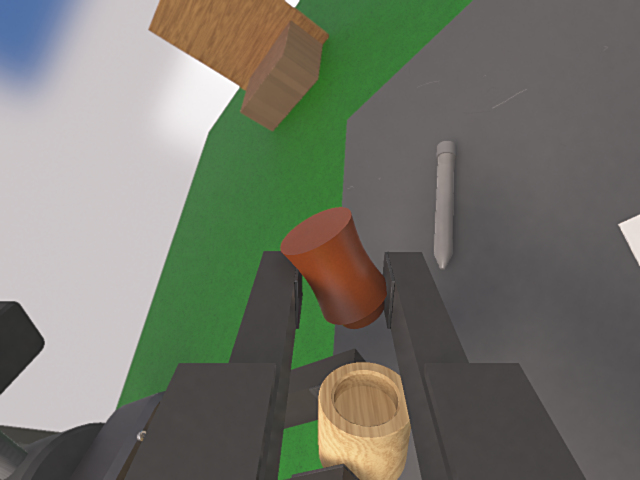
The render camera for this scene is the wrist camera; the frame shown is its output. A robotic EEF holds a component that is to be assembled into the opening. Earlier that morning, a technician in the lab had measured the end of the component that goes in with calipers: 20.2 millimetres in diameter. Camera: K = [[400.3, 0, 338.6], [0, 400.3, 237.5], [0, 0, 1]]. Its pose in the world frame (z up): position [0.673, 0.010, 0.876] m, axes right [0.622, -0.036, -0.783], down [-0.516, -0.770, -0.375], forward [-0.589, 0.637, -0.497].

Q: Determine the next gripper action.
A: Tilt the component's tail end 27° right and 4° to the far side, pivoting on its tip. Move the component 3.2 mm right and 28.2 mm to the near side. Then push it straight in.
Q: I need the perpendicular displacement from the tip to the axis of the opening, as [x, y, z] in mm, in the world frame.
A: [8.5, -26.1, 7.5]
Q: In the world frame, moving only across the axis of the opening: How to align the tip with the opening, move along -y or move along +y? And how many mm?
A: -y, 26.1 mm
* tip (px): [362, 311]
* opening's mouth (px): [366, 396]
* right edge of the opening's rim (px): [398, 399]
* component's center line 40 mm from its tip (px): [316, 231]
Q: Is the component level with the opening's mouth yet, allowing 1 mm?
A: no
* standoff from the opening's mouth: 15.6 mm
